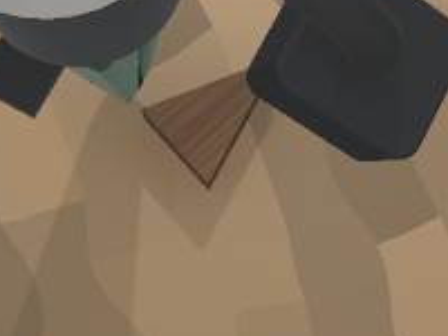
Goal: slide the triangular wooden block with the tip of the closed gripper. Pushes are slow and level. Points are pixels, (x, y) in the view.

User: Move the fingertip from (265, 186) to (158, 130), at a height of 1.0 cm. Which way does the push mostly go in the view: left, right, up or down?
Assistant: left

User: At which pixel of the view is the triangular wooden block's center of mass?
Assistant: (209, 121)

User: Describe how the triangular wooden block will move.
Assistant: It slides, and turns clockwise by about 65° (seen from above).
